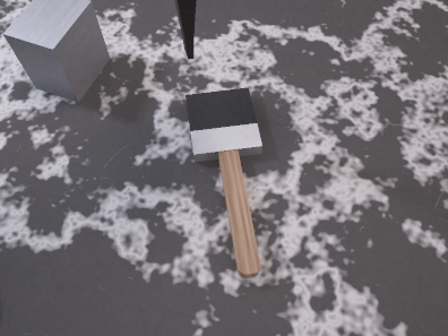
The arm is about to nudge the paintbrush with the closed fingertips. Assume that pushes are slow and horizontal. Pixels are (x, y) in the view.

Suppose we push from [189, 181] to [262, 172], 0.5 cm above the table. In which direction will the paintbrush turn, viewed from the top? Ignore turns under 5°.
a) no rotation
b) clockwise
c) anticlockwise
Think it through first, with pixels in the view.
In the view, it goes mostly right.
The center of mass is at [227, 152].
The push's line passes below the center of mass.
Pushing right, below the center of mass, turns it counterclockwise.
Answer: c
